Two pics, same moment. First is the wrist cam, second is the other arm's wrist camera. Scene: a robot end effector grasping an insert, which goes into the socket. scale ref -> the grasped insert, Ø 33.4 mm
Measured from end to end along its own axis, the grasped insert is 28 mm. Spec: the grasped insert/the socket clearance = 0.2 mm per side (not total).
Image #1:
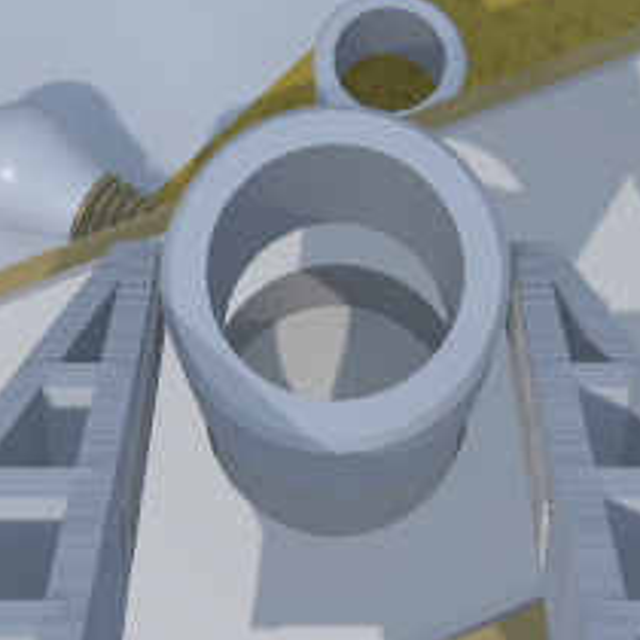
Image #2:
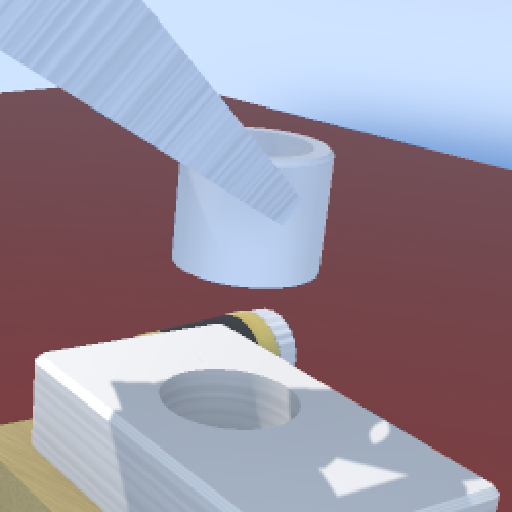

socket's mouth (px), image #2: (229, 397)
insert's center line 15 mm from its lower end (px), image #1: (335, 299)
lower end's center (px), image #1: (336, 333)
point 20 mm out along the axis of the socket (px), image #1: (336, 361)
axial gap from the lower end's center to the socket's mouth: 33.8 mm
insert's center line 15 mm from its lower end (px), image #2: (252, 198)
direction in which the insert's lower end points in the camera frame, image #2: [-0.08, 0.92, 0.38]
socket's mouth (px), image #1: (336, 395)
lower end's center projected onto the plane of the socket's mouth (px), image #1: (336, 394)
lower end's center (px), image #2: (245, 262)
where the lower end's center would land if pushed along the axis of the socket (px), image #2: (230, 397)
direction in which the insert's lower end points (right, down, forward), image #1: [0.00, 0.46, 0.89]
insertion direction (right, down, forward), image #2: [-0.08, 0.92, 0.38]
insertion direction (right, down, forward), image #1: [0.00, 0.47, 0.89]
